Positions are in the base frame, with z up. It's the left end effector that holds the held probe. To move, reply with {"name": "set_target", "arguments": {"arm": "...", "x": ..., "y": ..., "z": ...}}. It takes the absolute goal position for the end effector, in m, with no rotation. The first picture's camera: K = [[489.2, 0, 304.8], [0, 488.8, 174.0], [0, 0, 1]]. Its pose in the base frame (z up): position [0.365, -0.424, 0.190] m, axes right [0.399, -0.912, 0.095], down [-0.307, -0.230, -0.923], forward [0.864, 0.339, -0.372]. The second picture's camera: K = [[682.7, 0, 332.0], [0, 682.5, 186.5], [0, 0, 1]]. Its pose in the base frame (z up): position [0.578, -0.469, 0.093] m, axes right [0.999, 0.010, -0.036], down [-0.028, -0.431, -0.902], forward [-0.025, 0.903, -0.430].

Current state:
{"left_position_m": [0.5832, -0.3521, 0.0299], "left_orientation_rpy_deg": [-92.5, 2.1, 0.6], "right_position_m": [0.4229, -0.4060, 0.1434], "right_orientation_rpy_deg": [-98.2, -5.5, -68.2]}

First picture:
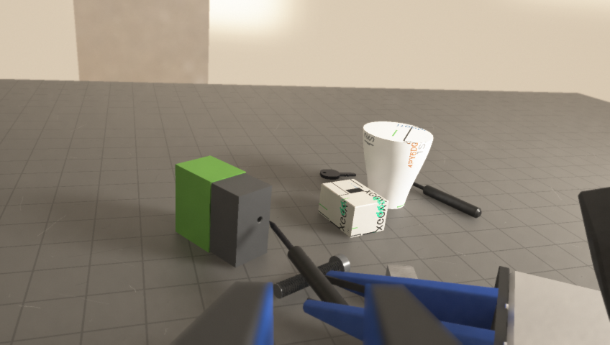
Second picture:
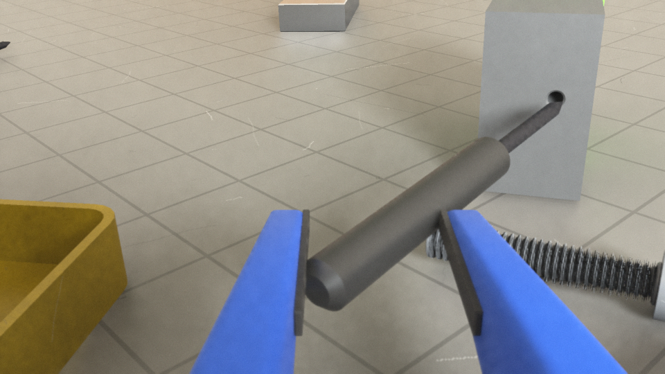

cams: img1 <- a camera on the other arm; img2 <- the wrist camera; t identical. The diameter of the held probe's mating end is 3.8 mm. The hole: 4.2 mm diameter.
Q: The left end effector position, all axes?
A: [0.5832, -0.3521, 0.0299]

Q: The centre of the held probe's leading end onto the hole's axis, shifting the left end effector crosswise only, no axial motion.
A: {"name": "set_target", "arguments": {"arm": "left", "x": 0.5816, "y": -0.3516, "z": 0.0282}}
